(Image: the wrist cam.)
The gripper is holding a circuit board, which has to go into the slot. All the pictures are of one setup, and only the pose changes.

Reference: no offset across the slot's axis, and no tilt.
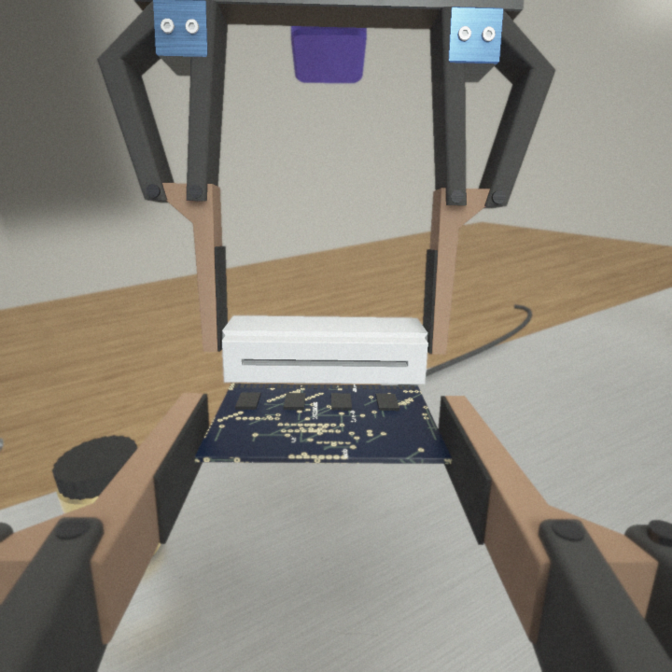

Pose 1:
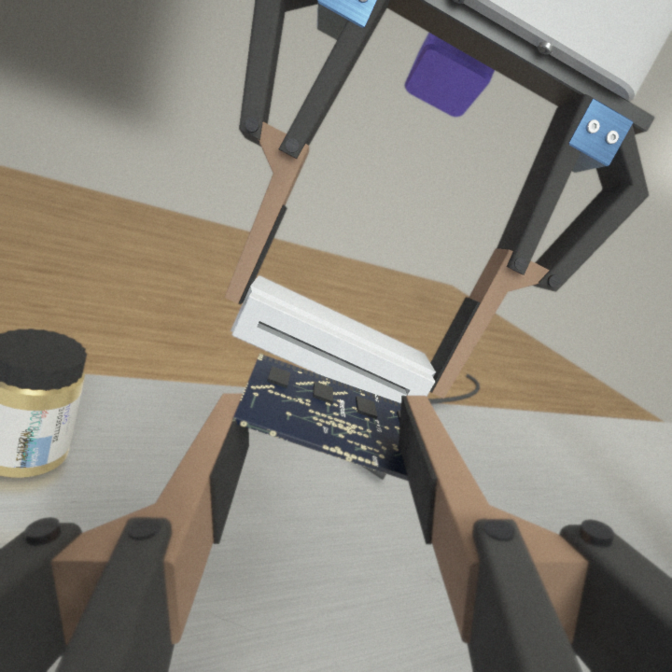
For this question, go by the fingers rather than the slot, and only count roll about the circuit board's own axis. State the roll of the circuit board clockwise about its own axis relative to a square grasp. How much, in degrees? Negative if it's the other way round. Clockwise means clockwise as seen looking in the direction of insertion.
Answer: 20
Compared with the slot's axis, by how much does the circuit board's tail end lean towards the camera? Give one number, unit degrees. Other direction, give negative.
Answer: 0
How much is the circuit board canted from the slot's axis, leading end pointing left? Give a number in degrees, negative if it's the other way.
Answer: 0
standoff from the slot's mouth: 21.9 mm

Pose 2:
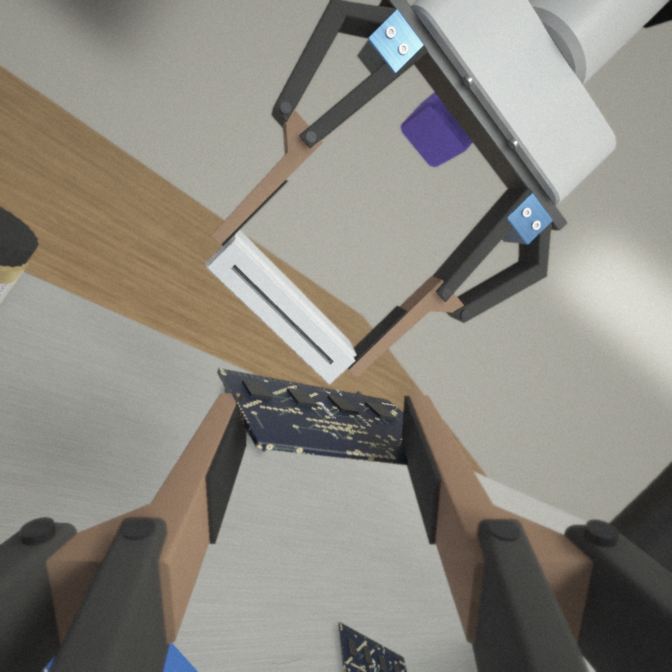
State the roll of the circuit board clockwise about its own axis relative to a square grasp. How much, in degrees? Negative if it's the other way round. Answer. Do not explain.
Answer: 19
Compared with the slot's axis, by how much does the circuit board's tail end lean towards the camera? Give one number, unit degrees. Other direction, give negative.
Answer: -3
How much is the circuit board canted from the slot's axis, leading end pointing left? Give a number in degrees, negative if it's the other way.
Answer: 16
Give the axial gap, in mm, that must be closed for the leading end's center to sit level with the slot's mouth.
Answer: Can't tell exactly when looking along the axis: probably 53 to 76 mm. A look from the side would help.

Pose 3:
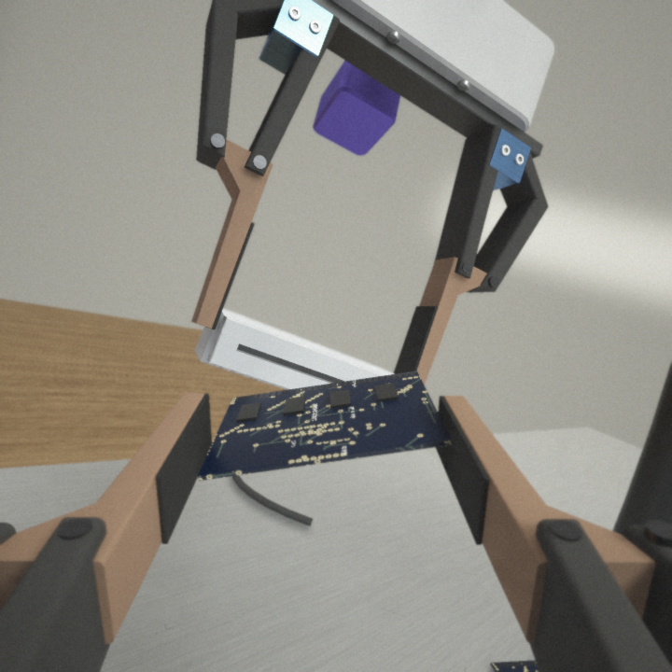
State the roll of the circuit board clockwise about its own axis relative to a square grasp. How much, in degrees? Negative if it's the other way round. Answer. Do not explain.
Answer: -10
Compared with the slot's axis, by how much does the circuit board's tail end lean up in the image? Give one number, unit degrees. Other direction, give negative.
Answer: -8
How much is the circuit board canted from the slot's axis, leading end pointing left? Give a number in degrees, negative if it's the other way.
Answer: -19
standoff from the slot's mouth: 15.5 mm

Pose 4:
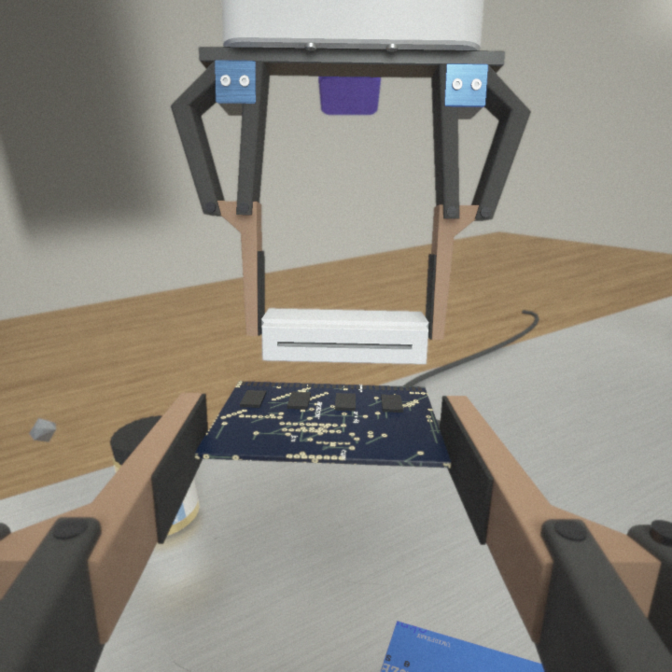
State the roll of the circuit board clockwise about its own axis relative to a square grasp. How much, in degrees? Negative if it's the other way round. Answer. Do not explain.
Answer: 0
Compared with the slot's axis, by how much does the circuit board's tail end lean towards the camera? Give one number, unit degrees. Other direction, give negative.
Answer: -1
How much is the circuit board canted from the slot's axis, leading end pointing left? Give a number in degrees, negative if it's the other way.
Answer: -1
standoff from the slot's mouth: 66.6 mm

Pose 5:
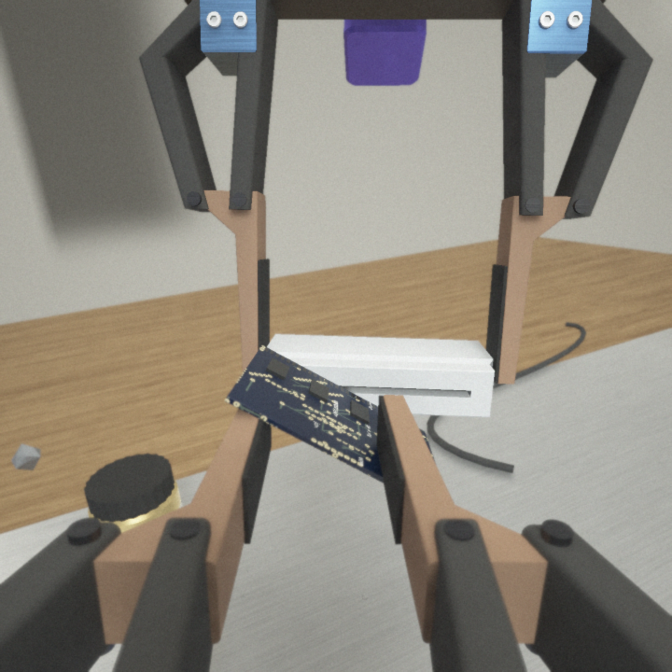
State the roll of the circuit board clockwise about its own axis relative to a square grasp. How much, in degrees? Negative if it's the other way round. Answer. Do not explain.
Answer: 28
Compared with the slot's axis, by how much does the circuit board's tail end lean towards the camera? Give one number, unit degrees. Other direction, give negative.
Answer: 1
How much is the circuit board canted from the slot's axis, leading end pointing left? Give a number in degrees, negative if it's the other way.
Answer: 2
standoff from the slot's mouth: 2.3 mm

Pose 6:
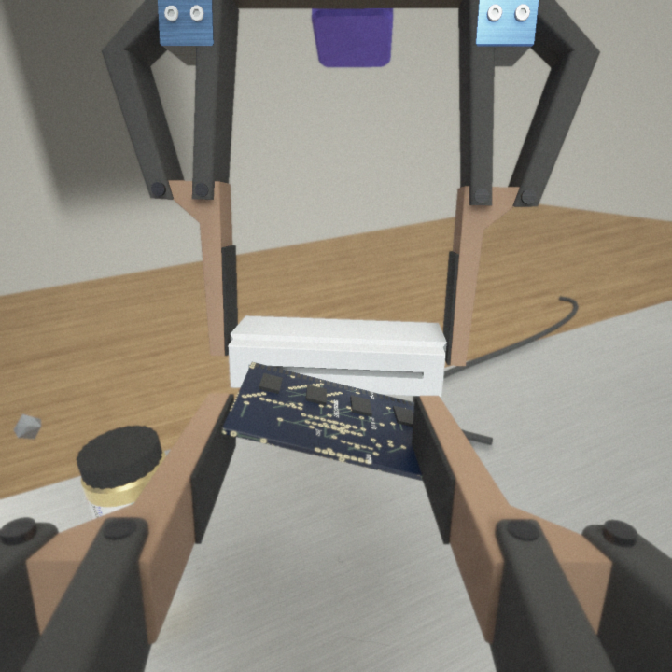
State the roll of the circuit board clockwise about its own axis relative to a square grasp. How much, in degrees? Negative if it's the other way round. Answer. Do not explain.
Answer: 14
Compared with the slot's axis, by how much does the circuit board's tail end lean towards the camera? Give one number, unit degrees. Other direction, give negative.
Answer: 3
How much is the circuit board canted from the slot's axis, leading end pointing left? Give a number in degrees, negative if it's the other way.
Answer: 5
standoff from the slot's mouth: 12.7 mm

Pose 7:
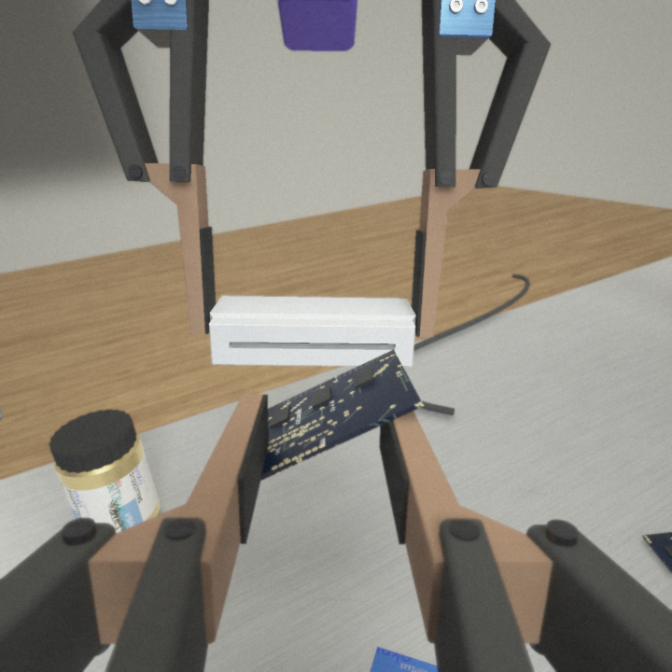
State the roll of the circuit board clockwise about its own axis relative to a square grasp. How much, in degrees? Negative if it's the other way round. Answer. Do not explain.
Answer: -27
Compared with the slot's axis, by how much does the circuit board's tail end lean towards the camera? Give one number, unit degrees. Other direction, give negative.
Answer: 7
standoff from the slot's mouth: 26.0 mm
